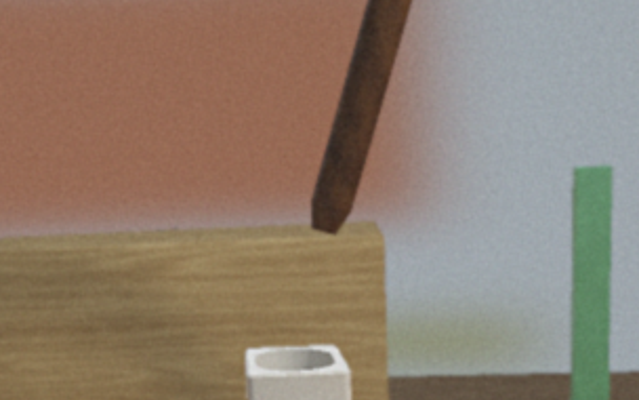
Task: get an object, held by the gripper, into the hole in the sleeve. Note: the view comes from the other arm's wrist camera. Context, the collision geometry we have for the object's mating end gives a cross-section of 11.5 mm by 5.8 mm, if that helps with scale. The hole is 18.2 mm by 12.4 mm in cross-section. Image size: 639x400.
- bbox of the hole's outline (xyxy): [254, 348, 335, 371]
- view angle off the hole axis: 78.7°
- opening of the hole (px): (294, 359)
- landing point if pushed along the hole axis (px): (327, 357)
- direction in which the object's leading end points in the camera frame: [-0.26, 0.95, 0.14]
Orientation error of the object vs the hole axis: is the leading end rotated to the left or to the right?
left
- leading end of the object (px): (323, 231)
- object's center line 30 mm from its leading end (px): (378, 37)
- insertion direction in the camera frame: [0.05, 0.99, 0.16]
